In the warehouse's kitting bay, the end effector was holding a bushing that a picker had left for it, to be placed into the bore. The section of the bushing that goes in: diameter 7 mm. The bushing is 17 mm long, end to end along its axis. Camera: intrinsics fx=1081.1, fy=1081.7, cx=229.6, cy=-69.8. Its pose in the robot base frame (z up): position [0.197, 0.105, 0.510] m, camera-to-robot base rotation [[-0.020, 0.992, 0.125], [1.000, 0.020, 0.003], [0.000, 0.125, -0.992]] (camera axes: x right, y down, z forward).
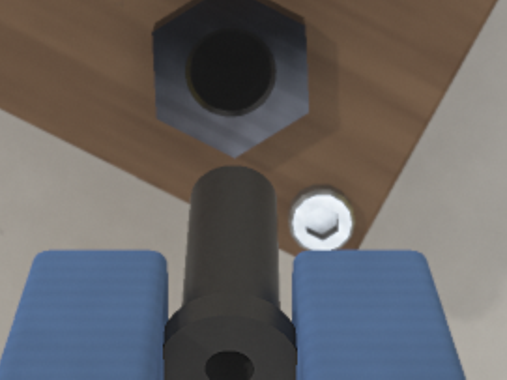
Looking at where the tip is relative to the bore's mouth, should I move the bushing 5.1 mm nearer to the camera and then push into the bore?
Not yet. Tilt the bushing's tail end 18° nearer to the camera, pivoting on its tip. Then make that move, and slide it straight in.

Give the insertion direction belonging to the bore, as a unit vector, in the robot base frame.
[0.00, 0.00, -1.00]

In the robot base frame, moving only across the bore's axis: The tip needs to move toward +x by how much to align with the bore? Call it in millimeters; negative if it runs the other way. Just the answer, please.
-5.1

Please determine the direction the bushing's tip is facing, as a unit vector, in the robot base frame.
[-0.31, 0.01, -0.95]
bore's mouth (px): (230,72)
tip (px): (233,200)
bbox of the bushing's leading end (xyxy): [190, 165, 276, 234]
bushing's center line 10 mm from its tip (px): (231,289)
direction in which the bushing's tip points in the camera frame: [0.02, -0.42, 0.91]

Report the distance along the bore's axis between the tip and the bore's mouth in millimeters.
Hard to tell from nearly end-on: probably 15 to 27 mm. A side view would settle it.
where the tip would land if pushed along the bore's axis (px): (232,122)
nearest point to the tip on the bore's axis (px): (230,139)
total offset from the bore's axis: 5.1 mm
